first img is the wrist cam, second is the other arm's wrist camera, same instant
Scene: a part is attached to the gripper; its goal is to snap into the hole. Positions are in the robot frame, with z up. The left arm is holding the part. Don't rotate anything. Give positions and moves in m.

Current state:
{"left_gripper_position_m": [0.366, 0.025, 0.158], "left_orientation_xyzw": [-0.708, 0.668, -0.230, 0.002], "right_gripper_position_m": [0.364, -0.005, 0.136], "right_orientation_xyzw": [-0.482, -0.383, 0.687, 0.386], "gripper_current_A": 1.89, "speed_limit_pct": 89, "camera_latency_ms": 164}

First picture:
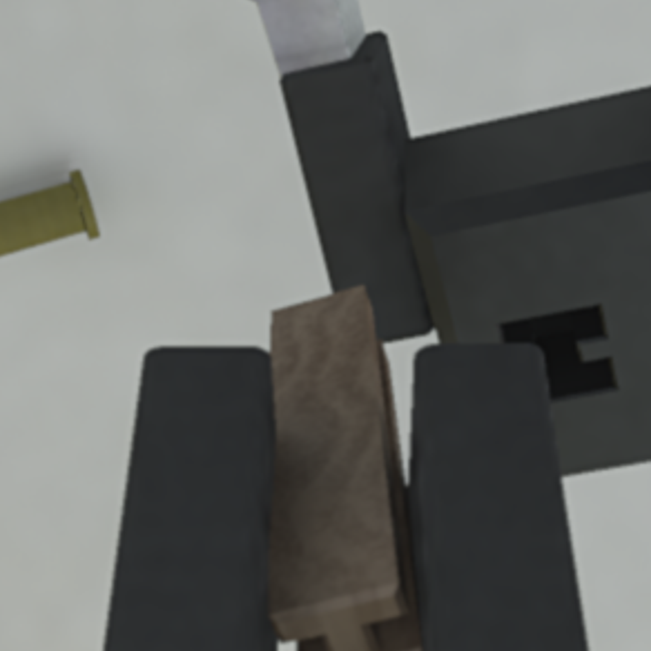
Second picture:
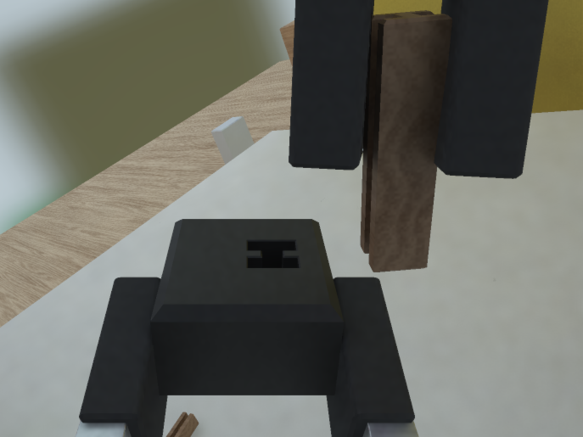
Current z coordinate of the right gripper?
0.136 m
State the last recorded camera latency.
164 ms
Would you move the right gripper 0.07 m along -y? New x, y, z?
[0.364, -0.075, 0.136]
